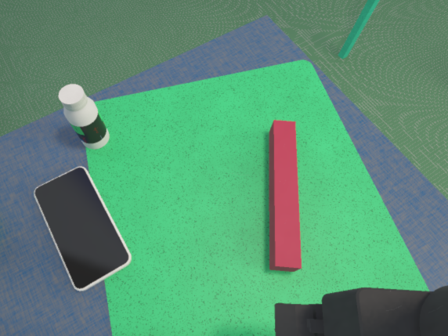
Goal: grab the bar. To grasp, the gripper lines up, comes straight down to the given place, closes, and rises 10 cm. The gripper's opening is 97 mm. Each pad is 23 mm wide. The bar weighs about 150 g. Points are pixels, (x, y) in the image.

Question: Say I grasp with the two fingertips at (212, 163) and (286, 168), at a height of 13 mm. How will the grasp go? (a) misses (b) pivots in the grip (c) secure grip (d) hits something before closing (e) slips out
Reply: d
